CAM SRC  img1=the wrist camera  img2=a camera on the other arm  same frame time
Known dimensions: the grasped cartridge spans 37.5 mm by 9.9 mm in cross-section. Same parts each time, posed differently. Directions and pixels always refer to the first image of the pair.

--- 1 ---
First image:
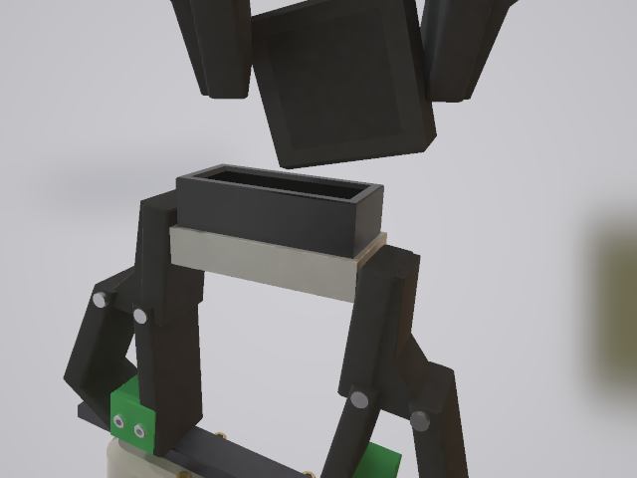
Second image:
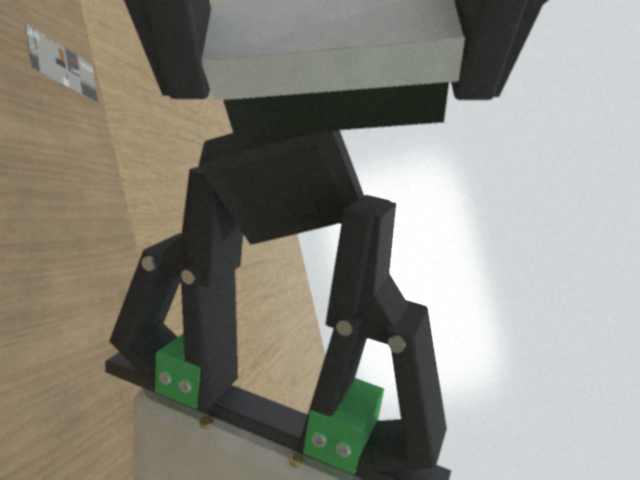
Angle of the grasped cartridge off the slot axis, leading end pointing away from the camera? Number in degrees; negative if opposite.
2.2

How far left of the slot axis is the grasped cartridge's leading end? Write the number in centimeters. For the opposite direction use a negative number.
-1.89

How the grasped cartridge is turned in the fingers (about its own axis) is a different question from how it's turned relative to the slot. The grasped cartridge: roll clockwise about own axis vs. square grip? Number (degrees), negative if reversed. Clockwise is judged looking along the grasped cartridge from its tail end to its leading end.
24.1

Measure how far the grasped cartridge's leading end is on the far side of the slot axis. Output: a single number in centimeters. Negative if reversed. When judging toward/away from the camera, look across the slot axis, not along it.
-0.80
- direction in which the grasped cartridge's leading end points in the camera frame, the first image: [0.23, 0.91, 0.35]

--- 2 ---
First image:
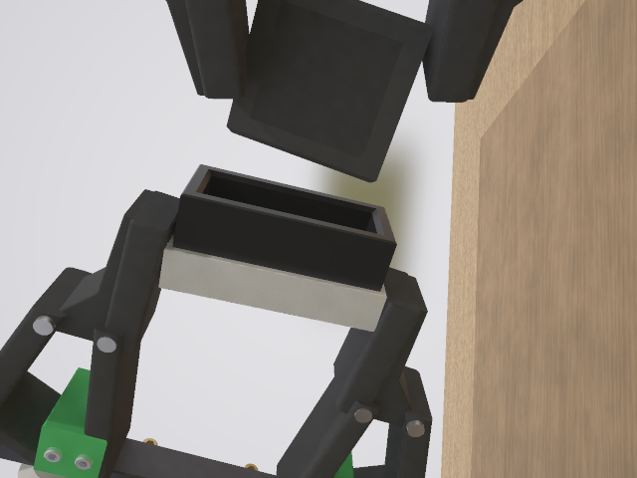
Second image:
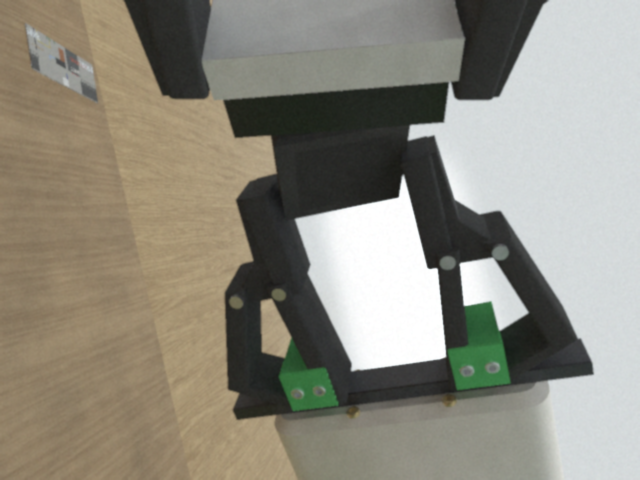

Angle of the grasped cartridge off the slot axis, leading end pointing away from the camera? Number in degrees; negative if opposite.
-1.6

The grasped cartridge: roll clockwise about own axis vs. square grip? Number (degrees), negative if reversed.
10.7

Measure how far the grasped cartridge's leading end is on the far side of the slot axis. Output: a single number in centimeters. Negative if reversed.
0.49
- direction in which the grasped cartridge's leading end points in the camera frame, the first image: [-0.30, 0.87, 0.38]

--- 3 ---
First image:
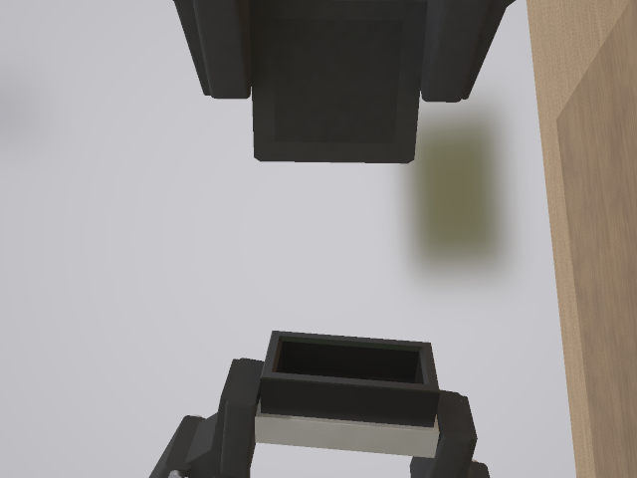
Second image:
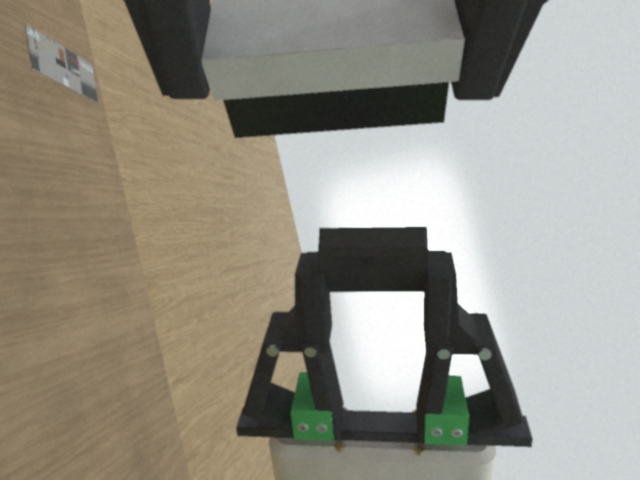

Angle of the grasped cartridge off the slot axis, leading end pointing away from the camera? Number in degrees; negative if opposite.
-4.9

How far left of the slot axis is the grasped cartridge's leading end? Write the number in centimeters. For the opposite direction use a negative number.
0.81

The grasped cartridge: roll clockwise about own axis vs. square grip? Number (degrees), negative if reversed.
0.0

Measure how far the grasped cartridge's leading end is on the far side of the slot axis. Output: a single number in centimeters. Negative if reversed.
0.02
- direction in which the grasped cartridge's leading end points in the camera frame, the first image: [-0.01, 0.92, 0.38]
